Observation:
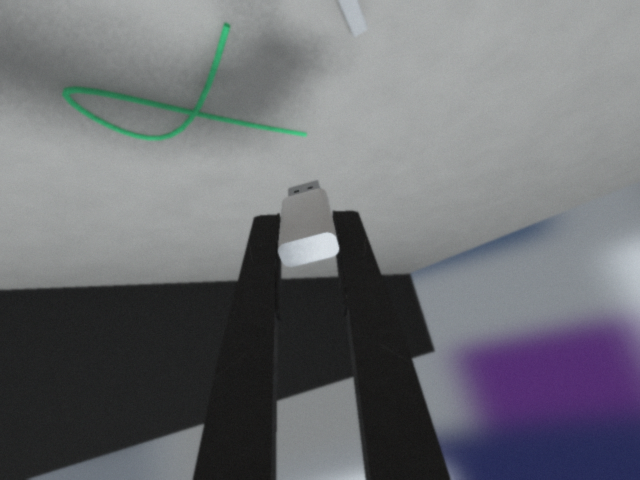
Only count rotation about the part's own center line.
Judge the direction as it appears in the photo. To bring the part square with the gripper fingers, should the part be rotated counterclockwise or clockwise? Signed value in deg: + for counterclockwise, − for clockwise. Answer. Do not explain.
-13
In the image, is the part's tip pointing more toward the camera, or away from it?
Away
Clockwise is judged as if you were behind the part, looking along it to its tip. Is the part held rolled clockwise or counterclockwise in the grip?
Counterclockwise
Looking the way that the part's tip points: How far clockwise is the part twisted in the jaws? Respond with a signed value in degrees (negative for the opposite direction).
-13
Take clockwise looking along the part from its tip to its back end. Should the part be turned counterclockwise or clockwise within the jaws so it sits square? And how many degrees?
Counterclockwise, 13 deg
